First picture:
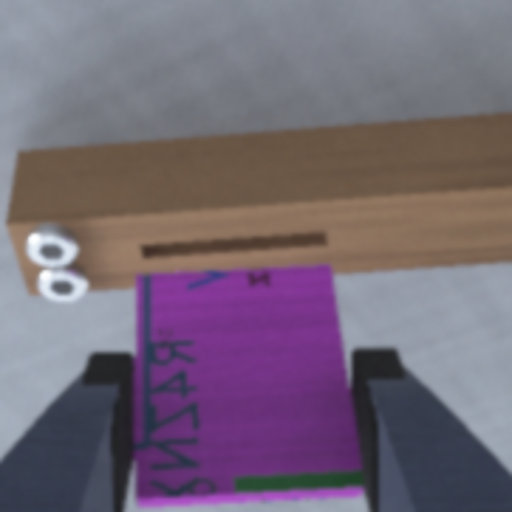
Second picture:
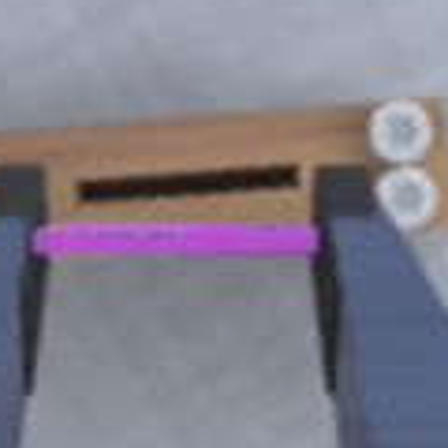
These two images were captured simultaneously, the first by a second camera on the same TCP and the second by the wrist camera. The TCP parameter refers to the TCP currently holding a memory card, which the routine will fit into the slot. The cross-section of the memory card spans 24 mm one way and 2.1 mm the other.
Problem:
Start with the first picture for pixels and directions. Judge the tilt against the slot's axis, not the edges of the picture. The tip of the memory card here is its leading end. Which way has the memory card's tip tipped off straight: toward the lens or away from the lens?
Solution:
Away from the lens, by 2°.
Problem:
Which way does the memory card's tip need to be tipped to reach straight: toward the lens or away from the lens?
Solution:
Toward the lens, by 2°.
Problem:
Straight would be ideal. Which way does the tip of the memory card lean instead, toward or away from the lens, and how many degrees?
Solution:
Away from the lens, 2°
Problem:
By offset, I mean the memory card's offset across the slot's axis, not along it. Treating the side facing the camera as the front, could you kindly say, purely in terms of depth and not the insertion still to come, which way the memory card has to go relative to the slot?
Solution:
Toward the back
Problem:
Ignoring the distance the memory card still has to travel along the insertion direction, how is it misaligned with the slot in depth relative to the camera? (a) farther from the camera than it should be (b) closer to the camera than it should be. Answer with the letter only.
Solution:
b
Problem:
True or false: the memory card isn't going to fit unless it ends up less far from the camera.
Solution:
False
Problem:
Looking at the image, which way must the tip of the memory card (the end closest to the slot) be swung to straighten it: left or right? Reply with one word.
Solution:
right
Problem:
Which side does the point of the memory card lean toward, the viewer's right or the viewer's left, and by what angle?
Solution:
The viewer's left, 2°
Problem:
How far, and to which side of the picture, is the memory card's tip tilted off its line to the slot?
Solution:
2° to the left
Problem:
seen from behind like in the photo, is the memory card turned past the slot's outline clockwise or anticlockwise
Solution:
clockwise
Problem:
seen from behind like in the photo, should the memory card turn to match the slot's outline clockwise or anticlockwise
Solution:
anticlockwise
